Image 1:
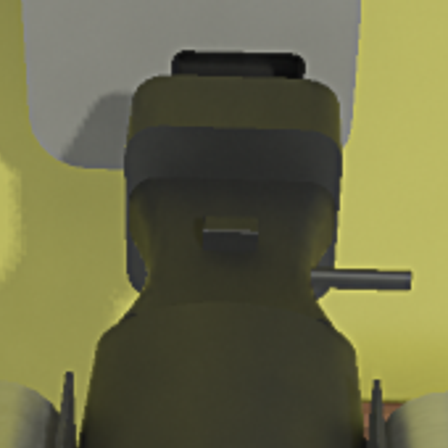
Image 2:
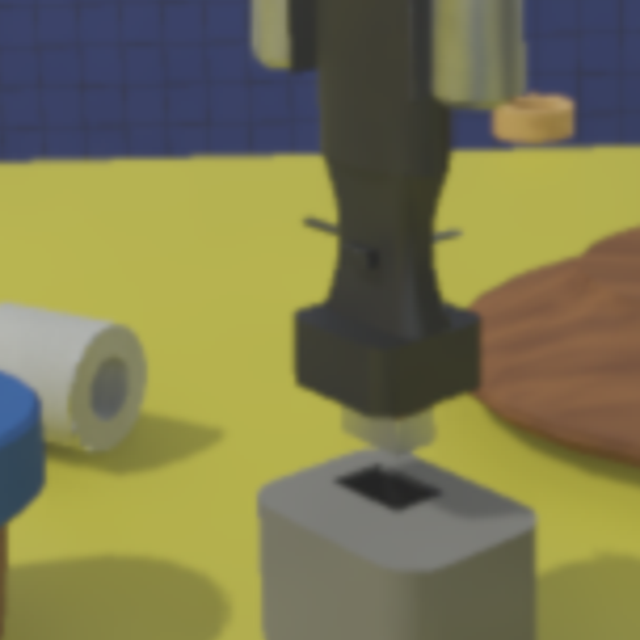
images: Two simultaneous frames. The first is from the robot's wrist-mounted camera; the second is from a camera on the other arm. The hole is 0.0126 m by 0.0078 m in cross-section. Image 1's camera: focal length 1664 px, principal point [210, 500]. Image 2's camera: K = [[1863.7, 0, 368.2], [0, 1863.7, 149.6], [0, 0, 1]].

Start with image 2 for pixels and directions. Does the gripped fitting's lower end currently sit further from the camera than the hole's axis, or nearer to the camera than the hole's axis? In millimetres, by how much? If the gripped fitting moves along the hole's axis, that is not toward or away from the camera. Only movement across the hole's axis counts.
0 mm
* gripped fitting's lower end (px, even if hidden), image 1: [235, 126]
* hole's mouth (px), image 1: [237, 91]
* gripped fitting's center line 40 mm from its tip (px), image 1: [225, 366]
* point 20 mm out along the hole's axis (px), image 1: [234, 193]
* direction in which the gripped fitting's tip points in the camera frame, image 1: [0.03, -0.67, 0.74]
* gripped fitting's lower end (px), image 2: [387, 438]
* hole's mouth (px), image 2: [387, 486]
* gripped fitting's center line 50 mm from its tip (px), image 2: [383, 70]
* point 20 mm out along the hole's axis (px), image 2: [385, 346]
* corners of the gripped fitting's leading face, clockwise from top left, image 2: [343, 432], [379, 420], [433, 443], [397, 457]
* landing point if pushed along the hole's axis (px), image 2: [388, 486]
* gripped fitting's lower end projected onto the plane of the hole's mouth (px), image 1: [236, 92]
